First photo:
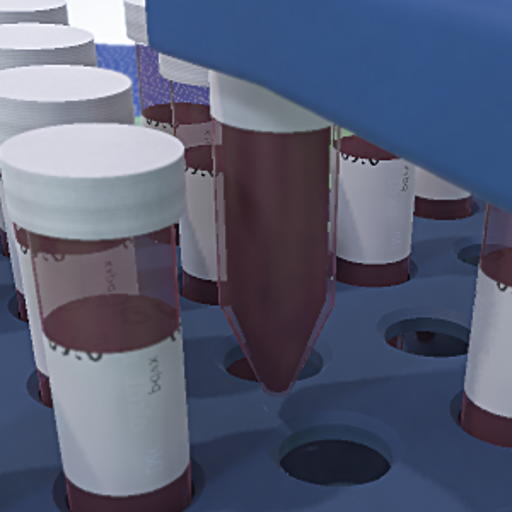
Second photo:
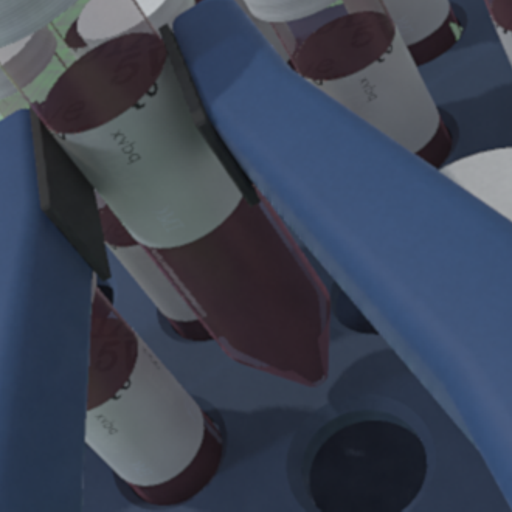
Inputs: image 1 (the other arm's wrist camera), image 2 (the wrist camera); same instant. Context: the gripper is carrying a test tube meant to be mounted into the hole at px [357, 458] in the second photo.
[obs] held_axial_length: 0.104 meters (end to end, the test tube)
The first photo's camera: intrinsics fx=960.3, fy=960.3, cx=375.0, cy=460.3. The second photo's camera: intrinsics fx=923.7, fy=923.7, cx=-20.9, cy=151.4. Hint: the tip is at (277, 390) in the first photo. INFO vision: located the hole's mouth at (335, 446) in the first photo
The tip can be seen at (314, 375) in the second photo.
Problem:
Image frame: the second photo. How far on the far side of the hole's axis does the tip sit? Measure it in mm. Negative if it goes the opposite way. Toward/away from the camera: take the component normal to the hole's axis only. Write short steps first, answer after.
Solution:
The second photo: tip at (314, 375), hole at (357, 458)
The first photo: tip at (277, 390), hole at (335, 446)
Let g be the gap along the axis, d the offset away from the second photo's camera, and s the offset to the right in the second photo
s ≈ 2.6 mm
In the second photo it looks 15.6 mm out along the axis: 0.57 g + 0.82 d - 0.01 s = 15.6
In the first photo it looks 10.3 mm out along the axis: 0.83 g + 0.27 d + 0.48 s = 10.3
Solving: g = 6.1 mm, d = 14.8 mm
So: 14.8
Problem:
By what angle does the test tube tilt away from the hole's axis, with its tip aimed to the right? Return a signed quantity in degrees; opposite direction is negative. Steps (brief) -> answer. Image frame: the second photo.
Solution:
Tip at (314, 375)
50 mm back along its center line: (189, 202)
If it were straight, that would be at (189, 202)
The difference has a component of 0.2 px to the left
At about 6.29 px/mm, that's 0.2 / 6.29 = 0.0 mm
Its tail end leans asin(0.0 / 50) = 0° that way
So: 0
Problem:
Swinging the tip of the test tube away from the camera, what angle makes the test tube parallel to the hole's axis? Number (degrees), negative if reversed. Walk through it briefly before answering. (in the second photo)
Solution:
If it were straight, the test tube would be seen about 39° from end-on
It's seen about 39° from end-on
Its tail end leans 39 - 39 = 0°
So: 0
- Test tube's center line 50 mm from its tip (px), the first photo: (276, 124)
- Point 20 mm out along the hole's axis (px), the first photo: (339, 351)
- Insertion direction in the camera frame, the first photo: [-0.05, 0.82, 0.56]
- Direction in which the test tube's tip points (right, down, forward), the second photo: [0.57, 0.67, 0.47]
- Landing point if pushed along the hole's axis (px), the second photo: (327, 392)
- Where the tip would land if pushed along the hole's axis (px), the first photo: (277, 416)
